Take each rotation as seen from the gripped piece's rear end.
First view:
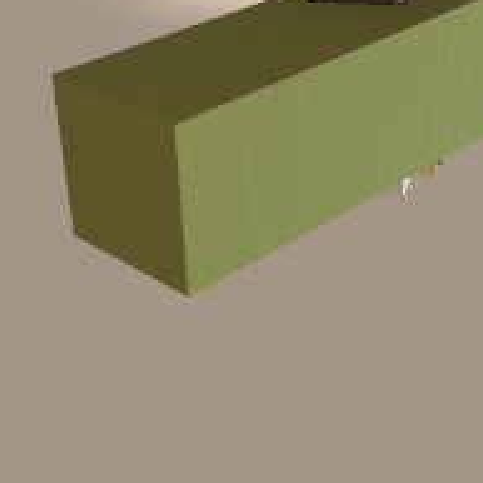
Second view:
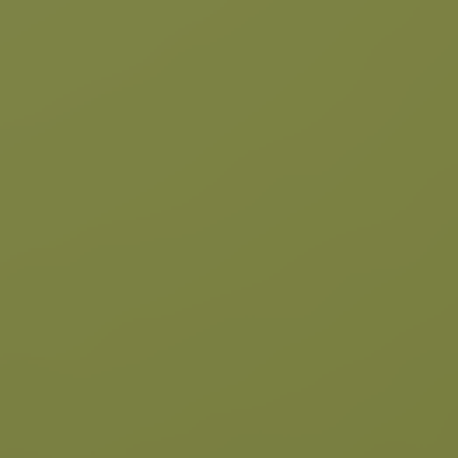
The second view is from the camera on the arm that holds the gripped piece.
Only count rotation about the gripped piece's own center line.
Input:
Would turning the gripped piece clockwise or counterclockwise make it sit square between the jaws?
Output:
Clockwise
